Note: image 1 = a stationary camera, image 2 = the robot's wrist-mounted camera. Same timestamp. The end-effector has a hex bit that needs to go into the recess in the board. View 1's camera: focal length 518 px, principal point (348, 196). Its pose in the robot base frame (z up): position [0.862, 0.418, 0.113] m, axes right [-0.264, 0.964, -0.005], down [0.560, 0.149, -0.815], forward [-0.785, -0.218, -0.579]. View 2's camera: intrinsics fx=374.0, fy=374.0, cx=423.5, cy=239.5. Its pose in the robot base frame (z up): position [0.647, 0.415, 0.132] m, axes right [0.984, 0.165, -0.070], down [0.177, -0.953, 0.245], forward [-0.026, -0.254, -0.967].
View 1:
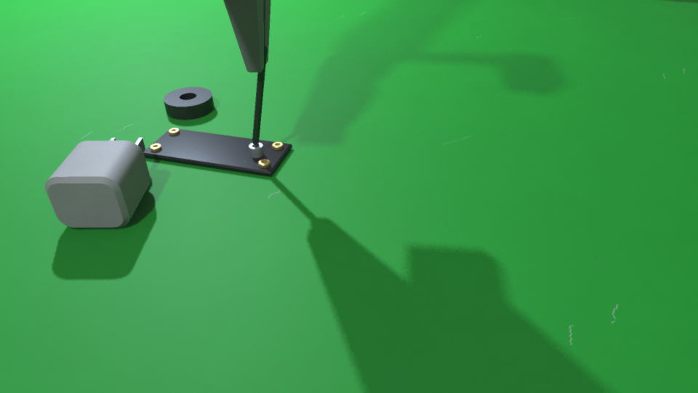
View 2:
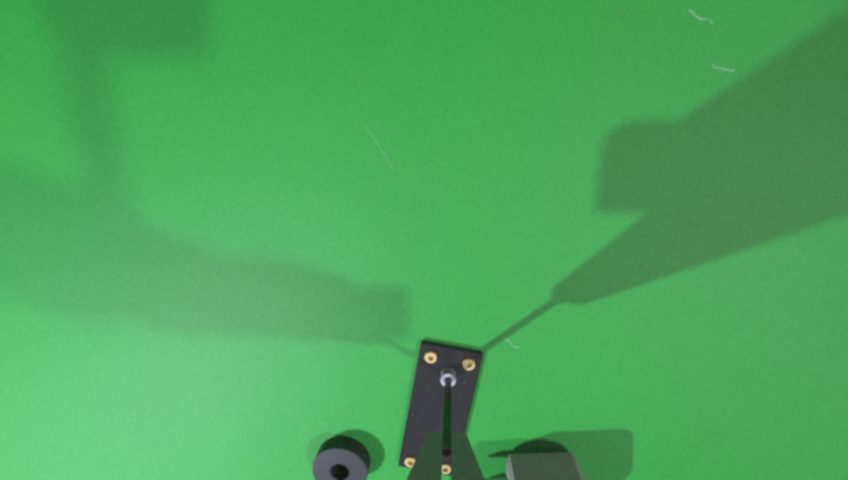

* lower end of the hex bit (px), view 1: (255, 143)
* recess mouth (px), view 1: (255, 145)
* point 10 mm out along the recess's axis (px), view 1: (253, 127)
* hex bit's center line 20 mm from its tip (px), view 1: (258, 106)
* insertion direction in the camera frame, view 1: [0.01, 0.82, 0.58]
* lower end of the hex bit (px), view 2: (448, 382)
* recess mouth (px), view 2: (448, 380)
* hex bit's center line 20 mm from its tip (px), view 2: (447, 405)
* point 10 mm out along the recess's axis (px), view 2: (448, 395)
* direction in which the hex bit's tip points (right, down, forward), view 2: [0.07, -0.06, 1.00]
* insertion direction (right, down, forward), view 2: [0.07, -0.25, 0.97]
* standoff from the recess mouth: 1 mm
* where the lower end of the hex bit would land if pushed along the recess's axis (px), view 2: (448, 380)
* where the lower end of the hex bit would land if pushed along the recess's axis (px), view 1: (255, 145)
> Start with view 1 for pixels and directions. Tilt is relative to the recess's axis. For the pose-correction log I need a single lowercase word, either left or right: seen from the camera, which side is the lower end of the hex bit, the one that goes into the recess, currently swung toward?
left
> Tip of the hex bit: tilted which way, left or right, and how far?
10° to the left
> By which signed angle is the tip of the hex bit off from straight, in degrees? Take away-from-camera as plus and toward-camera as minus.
+3°
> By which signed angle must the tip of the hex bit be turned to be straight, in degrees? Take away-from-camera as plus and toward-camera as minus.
-3°
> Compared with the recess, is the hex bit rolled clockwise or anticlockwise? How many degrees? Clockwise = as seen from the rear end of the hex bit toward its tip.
Unclear from this view: somewhere between 5° clockwise and 29° anticlockwise. I'd look again from closer, or from another side.
